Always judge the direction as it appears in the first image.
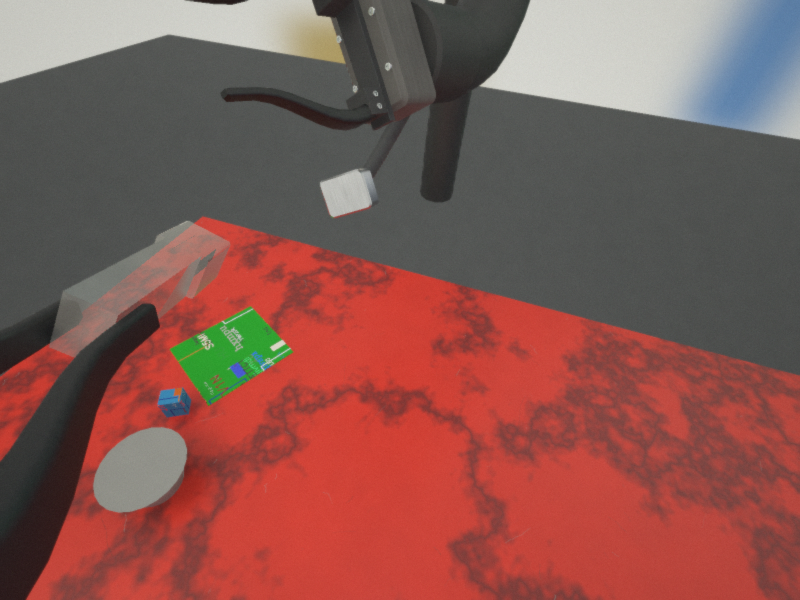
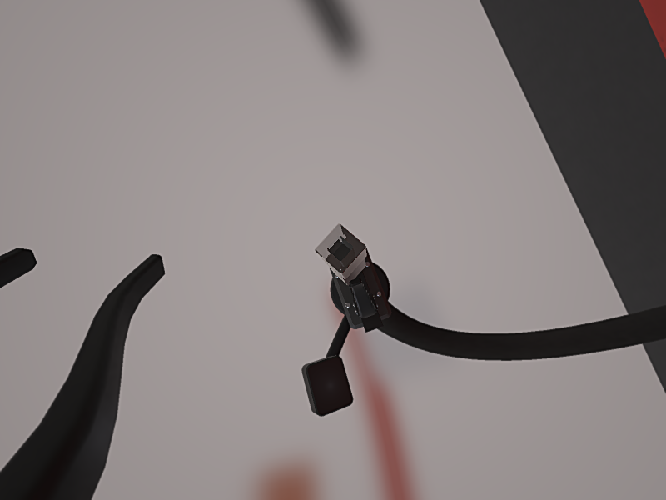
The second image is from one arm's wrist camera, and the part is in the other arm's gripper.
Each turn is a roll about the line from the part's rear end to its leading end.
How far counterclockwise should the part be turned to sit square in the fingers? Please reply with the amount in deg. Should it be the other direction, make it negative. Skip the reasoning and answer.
28
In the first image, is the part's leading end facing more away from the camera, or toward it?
Away
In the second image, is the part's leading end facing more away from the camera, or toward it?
Toward
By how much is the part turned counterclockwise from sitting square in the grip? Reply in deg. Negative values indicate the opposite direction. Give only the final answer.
-28
